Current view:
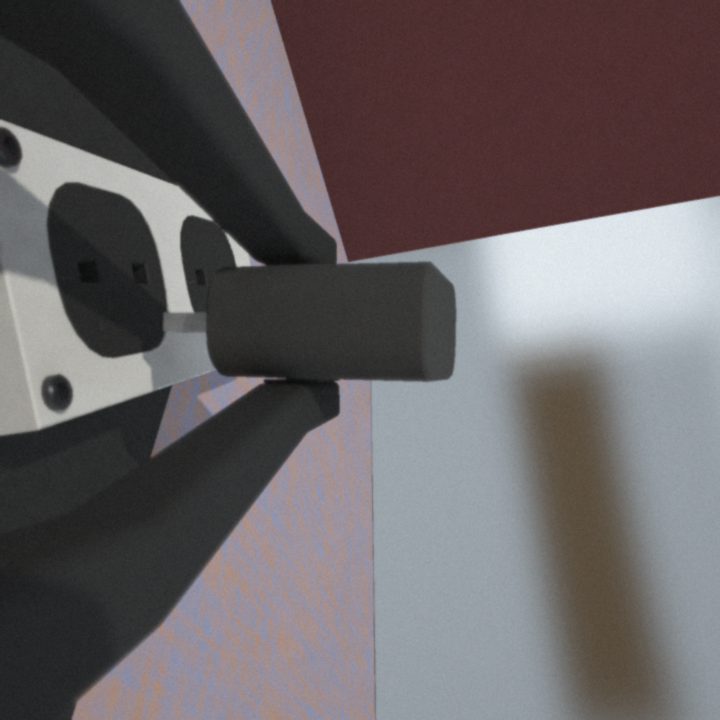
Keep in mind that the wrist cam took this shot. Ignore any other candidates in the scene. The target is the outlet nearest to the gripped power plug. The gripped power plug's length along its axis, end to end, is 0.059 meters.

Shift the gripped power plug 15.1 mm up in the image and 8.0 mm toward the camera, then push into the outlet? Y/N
No. Swing the gripped power plug's back end 8° up in the image and 8° away from the camera, pivoting on its tip. Roll it 7° counterclockwise, as seen from its back end. Then make that move, and push it straight in.
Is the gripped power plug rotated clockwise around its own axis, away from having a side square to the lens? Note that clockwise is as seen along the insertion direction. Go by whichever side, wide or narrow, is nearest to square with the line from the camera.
Yes
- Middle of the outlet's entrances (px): (117, 272)
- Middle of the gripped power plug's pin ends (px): (195, 326)
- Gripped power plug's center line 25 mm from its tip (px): (294, 326)
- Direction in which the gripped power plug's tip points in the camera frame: [-0.96, -0.02, 0.27]
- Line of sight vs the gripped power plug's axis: 60°
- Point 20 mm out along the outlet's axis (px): (201, 256)
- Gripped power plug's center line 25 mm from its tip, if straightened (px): (296, 309)
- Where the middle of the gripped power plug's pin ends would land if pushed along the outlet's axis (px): (148, 333)
